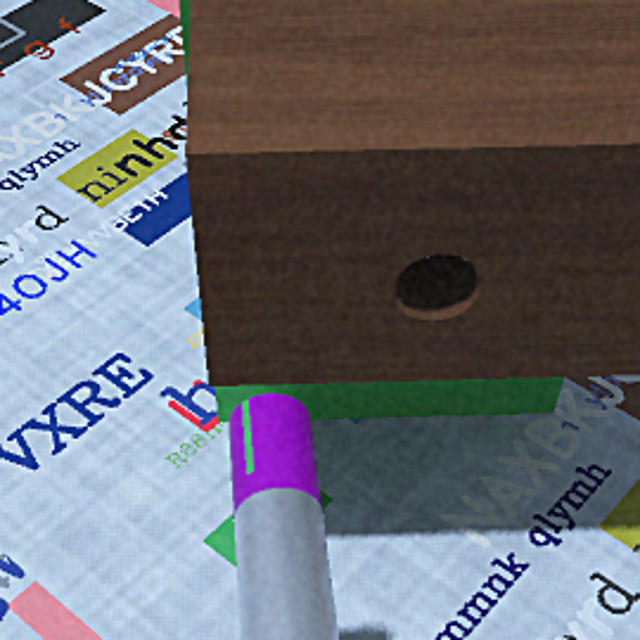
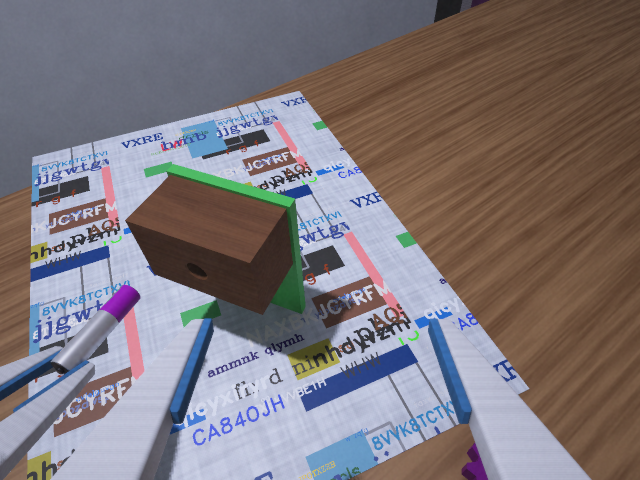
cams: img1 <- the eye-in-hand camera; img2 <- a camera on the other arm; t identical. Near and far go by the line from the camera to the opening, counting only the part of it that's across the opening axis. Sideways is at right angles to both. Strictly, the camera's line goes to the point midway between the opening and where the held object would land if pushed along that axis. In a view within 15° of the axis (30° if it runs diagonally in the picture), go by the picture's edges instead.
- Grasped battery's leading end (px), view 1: (269, 421)
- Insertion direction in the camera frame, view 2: [0.39, -0.71, 0.58]
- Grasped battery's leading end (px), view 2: (131, 291)
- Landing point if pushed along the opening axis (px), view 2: (158, 260)
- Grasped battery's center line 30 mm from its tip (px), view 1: (287, 614)
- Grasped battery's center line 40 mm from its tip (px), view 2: (68, 361)
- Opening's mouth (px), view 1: (437, 288)
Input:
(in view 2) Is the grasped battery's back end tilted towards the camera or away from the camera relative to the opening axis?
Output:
Towards
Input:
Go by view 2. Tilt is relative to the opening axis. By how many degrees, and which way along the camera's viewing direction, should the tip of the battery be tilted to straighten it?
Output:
6.7° toward the camera
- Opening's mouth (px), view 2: (196, 271)
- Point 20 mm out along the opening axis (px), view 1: (454, 399)
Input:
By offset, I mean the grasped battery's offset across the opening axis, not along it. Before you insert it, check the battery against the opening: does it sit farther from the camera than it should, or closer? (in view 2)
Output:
Farther
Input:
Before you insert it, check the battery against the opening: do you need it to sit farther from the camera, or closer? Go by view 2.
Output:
Closer
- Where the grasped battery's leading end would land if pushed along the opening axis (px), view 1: (266, 305)
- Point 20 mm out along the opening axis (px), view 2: (171, 303)
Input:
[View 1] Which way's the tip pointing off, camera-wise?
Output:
Away from the camera.
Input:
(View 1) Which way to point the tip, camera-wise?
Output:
Toward the camera.
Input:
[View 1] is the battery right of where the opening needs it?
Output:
no
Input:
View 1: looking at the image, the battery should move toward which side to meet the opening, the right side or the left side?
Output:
the right side
